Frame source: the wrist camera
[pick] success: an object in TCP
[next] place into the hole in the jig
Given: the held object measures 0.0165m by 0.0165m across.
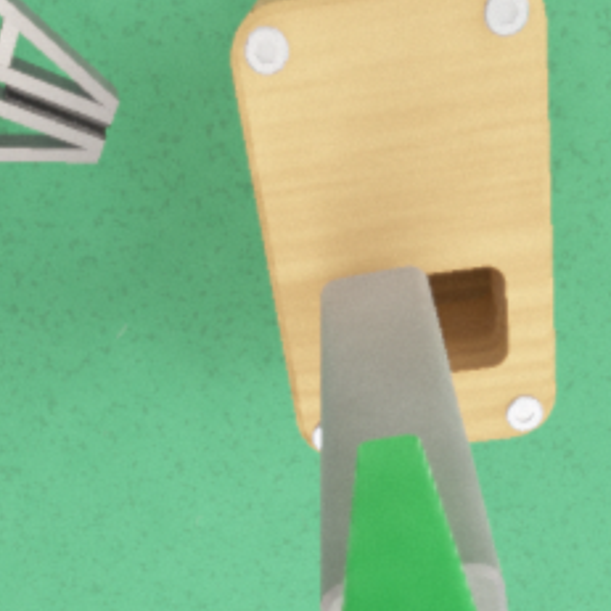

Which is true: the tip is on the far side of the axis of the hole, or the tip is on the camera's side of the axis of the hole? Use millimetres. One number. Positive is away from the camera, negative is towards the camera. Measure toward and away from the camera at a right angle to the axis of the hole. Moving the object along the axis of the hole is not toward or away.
-4

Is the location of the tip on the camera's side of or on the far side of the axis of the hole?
camera's side

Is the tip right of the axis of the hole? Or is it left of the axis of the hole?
left

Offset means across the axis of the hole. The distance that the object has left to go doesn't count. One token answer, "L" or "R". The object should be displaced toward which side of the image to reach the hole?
R

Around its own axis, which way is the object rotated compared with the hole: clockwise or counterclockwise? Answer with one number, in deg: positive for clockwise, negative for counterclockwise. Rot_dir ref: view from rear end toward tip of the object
-2

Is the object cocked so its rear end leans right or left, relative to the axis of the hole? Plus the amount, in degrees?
2° right

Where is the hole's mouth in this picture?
(454, 323)

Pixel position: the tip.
(379, 322)

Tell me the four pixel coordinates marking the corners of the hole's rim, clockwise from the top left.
(394, 278), (505, 263), (510, 365), (406, 378)

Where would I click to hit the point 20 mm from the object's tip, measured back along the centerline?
(385, 376)

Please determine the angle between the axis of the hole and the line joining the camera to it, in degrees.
22

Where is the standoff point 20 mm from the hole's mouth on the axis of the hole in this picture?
(463, 375)

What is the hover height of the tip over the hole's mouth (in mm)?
6

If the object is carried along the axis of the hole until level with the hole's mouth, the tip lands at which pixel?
(378, 309)

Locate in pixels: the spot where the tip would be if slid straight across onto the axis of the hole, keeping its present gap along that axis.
(456, 336)

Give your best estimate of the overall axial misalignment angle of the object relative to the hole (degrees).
2
